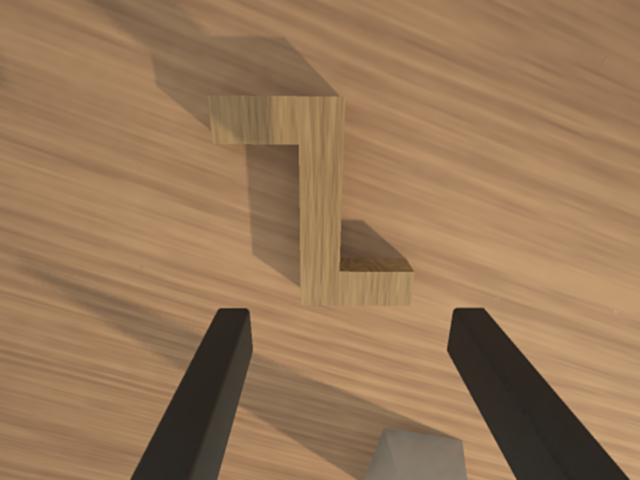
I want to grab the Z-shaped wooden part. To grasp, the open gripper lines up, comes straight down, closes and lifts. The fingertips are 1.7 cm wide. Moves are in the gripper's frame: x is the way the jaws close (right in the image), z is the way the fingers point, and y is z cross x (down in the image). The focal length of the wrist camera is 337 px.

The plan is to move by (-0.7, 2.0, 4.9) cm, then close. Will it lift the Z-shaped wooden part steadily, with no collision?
No.
